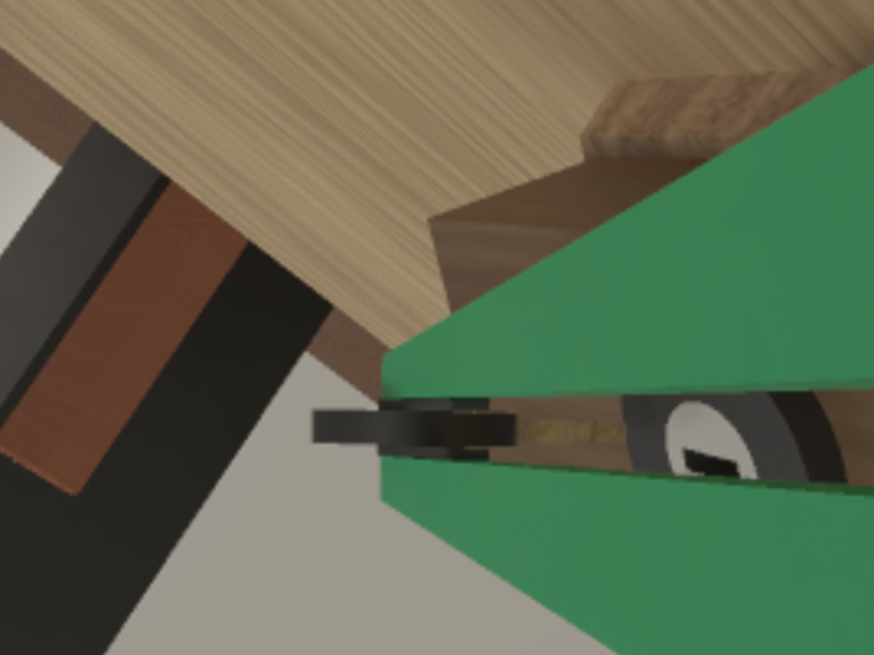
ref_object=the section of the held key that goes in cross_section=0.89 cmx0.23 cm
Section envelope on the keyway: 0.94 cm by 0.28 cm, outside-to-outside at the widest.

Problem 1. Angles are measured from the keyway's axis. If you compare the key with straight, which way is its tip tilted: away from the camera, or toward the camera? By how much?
Away from the camera, 22 degrees
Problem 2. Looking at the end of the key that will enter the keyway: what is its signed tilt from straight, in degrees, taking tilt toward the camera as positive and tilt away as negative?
-22°
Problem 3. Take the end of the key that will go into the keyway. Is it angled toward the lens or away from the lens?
Away from the lens
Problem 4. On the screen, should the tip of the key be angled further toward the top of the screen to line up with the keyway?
Yes
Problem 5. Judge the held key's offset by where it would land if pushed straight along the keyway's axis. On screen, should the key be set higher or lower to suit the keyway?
lower
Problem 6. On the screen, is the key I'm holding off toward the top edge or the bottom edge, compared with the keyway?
top
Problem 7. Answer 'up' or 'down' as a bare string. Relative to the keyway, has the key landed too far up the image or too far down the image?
up
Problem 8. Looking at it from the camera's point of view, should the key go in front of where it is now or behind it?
front
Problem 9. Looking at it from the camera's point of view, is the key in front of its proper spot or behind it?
behind
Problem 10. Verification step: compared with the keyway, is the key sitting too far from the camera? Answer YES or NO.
YES
